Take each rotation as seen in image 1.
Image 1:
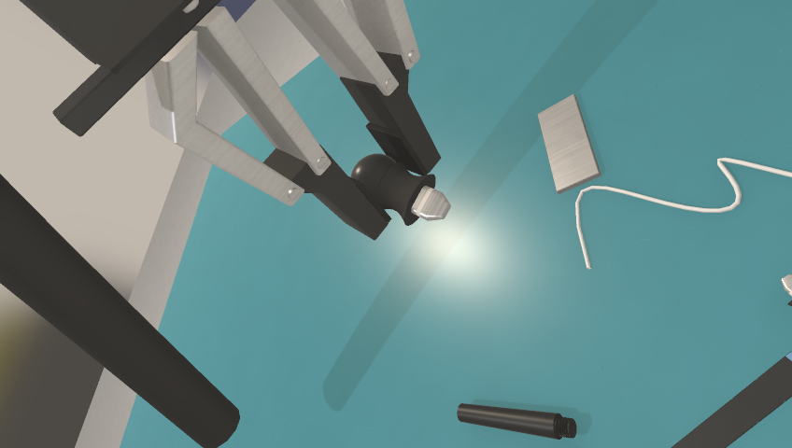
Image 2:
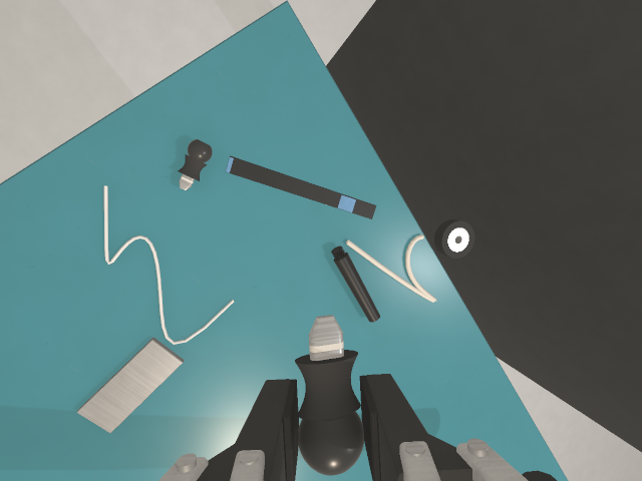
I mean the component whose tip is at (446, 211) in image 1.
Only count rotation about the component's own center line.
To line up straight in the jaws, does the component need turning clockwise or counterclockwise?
Clockwise
